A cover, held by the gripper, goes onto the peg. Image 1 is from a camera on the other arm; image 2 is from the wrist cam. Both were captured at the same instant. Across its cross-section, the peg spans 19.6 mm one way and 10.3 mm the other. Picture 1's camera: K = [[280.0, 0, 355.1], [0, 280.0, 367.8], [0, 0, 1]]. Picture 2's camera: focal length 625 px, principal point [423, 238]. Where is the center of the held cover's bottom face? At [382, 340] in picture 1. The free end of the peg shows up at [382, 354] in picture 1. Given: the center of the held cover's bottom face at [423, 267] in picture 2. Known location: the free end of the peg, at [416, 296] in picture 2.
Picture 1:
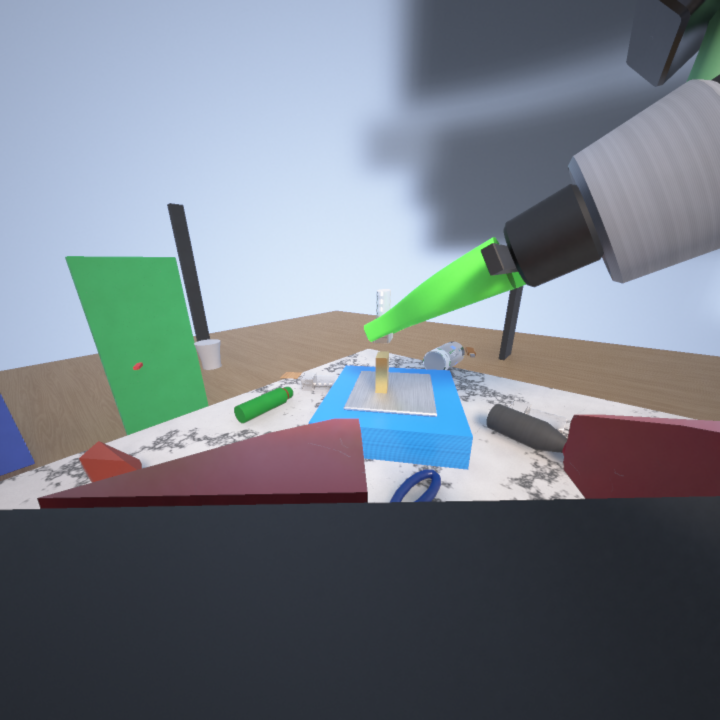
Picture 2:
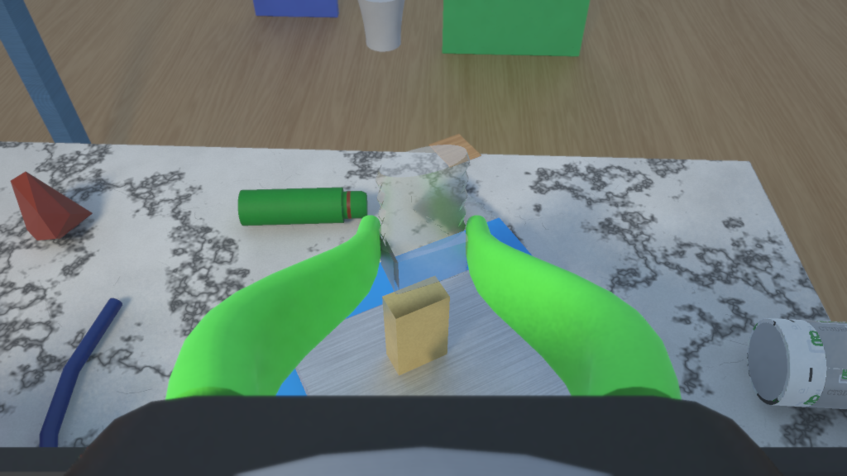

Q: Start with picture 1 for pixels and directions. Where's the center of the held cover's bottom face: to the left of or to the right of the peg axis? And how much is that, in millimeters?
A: 0 mm

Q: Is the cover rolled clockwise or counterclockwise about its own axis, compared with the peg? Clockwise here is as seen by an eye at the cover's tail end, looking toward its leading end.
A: Clockwise

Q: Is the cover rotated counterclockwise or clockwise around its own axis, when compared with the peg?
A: Clockwise

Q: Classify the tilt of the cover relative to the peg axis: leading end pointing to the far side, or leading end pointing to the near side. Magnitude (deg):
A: 0 degrees

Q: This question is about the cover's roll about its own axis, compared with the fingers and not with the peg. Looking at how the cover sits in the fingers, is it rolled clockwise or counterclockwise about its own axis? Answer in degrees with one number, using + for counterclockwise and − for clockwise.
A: 22

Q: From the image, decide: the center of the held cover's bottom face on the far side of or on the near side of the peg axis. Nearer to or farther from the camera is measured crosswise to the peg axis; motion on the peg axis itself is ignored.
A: Far side

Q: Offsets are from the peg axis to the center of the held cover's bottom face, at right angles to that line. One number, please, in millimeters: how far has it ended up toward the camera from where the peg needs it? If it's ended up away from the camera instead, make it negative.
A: -3 mm
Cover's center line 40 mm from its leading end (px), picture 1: [383, 293]
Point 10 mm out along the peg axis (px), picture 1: [382, 343]
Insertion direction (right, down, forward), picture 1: [0.02, 0.94, 0.35]
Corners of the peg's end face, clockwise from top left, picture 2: [382, 296], [435, 275], [449, 296], [395, 319]
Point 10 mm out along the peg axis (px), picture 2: [415, 276]
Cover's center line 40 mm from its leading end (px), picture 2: [423, 168]
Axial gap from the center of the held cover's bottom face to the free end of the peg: 13 mm
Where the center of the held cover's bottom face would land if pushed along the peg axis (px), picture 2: [423, 293]
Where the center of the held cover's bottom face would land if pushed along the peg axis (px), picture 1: [382, 353]

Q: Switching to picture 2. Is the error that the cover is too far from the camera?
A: Yes

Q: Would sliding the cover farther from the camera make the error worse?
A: Yes
